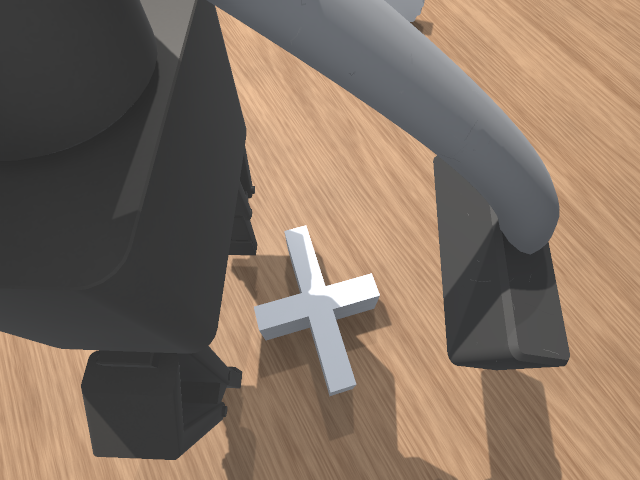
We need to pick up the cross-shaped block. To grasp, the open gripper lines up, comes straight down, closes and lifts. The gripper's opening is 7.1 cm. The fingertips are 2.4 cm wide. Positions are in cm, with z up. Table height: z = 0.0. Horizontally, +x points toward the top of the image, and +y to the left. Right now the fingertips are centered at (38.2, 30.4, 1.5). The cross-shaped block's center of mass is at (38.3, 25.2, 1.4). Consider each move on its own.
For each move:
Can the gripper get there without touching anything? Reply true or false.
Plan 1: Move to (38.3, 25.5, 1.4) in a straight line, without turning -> false
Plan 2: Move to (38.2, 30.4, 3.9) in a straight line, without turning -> true
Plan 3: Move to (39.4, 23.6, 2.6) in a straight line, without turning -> false
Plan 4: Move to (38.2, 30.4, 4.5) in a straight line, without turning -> true
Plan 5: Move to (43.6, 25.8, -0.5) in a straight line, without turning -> false
